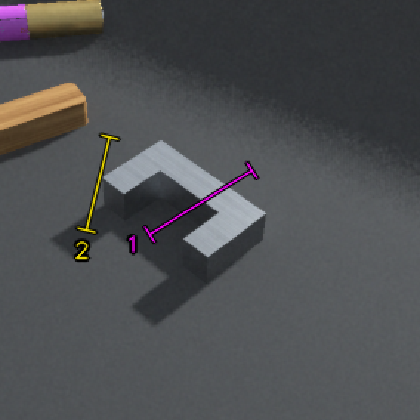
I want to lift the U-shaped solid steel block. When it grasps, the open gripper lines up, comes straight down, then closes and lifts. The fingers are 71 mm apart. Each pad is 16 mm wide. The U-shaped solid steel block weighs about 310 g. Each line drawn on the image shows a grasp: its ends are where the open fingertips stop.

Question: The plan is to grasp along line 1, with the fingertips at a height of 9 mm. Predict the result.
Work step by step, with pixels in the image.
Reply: Open fingertips: [149, 234] and [252, 170]
Way in: clear.
The fingers overlap it by 11 mm from their tips.
Width at the pads: 16 mm
Once gripped, the pads press on it head-on.
Weight: about 310 g
Center of mass: [188, 204], 9 mm horizontally from the middle of where it's gripped
The pads can hold that.
Answer: It's held firmly, and lifts cleanly.
